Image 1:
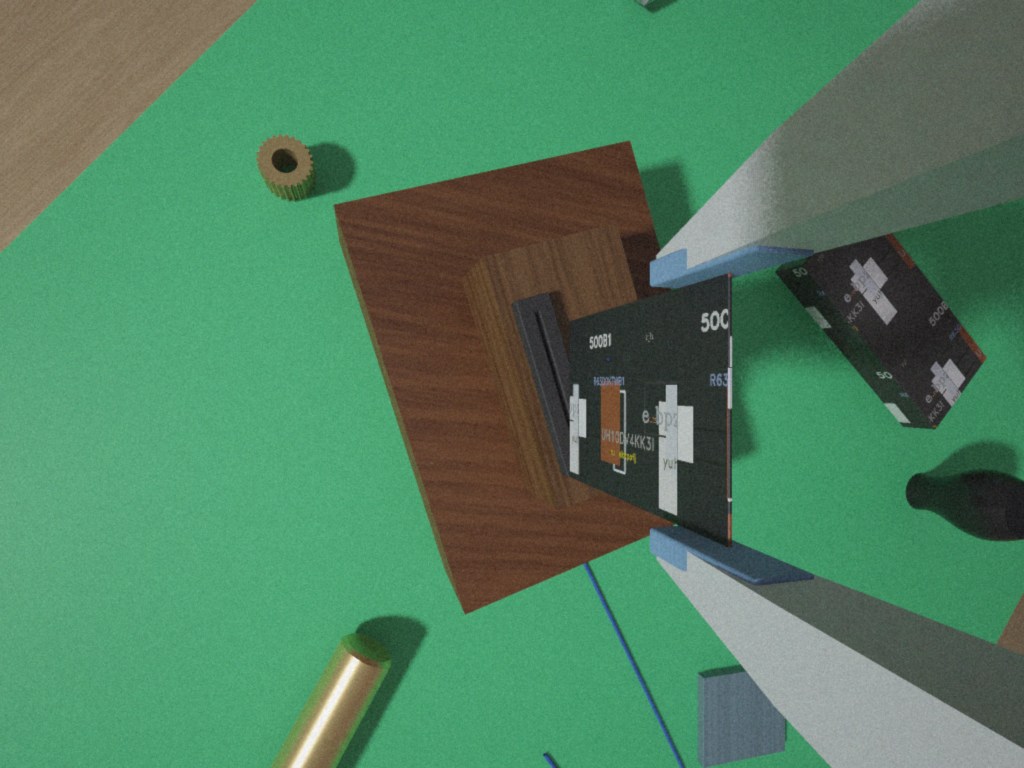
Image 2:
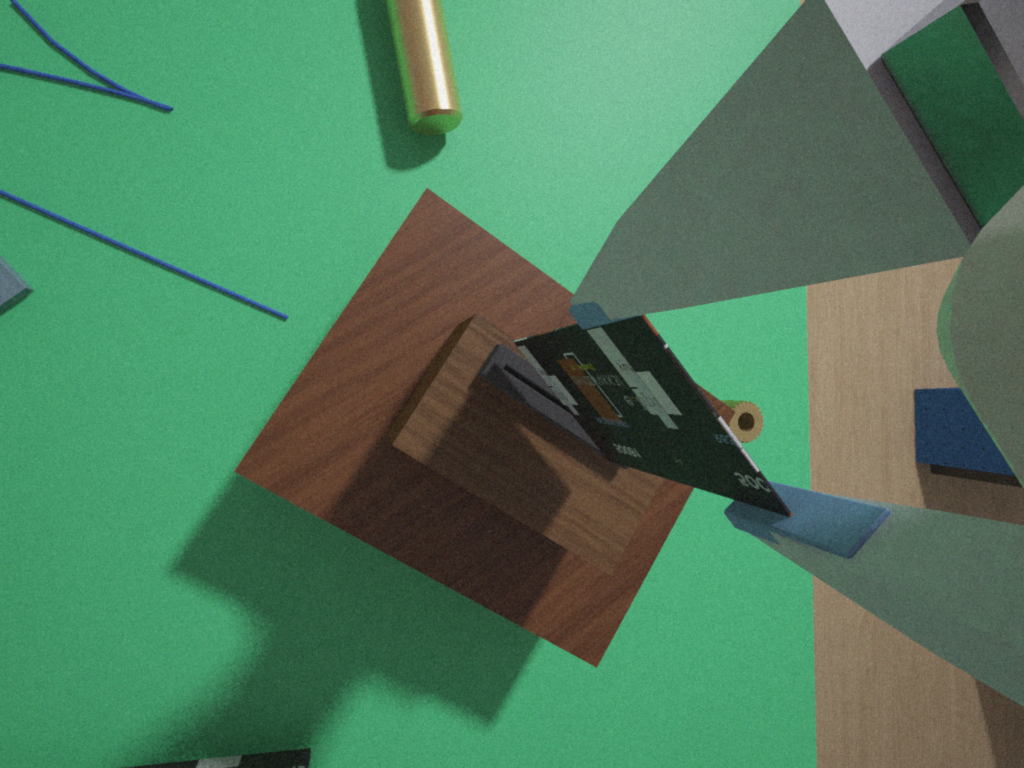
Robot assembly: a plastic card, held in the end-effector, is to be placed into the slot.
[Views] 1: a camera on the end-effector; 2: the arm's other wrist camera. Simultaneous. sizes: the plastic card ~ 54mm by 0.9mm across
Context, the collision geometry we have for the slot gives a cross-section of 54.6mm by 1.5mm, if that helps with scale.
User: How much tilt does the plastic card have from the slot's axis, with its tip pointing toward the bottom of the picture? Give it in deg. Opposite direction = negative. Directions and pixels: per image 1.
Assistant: 0.0
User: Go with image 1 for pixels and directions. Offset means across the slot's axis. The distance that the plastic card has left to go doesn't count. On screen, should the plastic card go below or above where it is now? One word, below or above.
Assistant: above
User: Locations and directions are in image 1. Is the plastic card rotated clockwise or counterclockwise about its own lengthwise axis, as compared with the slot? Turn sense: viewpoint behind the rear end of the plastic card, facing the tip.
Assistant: Clockwise
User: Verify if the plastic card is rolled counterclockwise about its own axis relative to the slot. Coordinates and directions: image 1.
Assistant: No
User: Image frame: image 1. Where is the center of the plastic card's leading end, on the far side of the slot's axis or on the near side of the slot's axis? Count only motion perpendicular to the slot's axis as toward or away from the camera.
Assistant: Far side
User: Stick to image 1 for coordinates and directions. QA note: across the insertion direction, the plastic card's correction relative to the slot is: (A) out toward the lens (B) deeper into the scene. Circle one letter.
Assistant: A
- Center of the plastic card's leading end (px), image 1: (570, 398)
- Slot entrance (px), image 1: (558, 385)
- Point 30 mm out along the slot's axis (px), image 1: (592, 385)
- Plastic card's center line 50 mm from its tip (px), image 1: (641, 404)
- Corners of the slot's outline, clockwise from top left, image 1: (535, 314), (539, 313), (581, 454), (577, 455)
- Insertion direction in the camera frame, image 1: [-0.26, 0.00, 0.96]
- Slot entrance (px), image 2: (566, 408)
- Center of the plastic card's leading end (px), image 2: (562, 402)
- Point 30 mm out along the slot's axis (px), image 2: (601, 412)
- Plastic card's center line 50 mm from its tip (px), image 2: (631, 408)
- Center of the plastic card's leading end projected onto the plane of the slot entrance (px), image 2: (555, 401)
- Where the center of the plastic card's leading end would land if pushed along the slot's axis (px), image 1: (563, 398)
